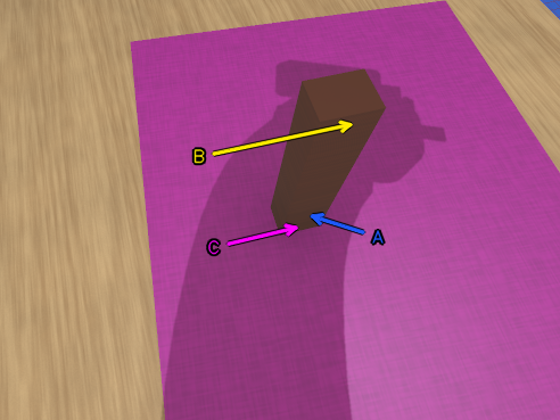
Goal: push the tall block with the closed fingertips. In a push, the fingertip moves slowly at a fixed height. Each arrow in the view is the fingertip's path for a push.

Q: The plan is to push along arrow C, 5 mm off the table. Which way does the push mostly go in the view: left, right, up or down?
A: right

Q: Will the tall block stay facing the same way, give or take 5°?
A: No.
